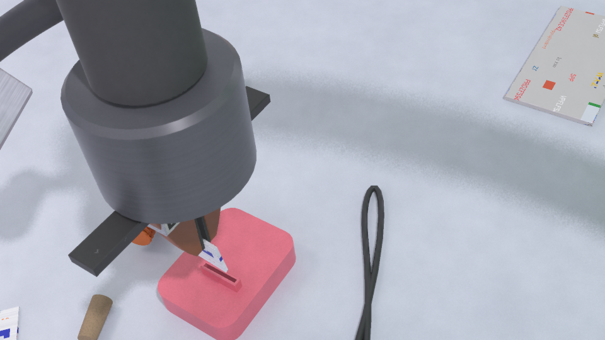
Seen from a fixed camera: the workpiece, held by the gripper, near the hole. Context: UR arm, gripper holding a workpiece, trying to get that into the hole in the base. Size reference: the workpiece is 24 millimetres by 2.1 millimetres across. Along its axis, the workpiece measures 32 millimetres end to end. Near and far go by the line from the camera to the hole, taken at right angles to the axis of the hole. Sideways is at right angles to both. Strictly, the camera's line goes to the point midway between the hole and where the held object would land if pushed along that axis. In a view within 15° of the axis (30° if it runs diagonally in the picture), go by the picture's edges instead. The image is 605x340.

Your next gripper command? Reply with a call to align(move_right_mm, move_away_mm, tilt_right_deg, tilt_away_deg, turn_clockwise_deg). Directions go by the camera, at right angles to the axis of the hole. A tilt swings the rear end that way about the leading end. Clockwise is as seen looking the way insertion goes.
align(3.0, 8.2, 4, 10, -1)
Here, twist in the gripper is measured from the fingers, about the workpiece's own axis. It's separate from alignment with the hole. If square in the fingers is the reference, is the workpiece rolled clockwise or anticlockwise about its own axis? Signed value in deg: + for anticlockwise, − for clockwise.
-1
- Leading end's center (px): (210, 261)
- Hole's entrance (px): (220, 272)
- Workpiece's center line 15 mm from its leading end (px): (204, 250)
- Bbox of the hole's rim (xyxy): [203, 262, 236, 282]
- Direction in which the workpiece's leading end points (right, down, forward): [0.09, 0.51, 0.85]
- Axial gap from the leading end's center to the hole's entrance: 25.5 mm
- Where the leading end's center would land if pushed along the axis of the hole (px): (218, 284)
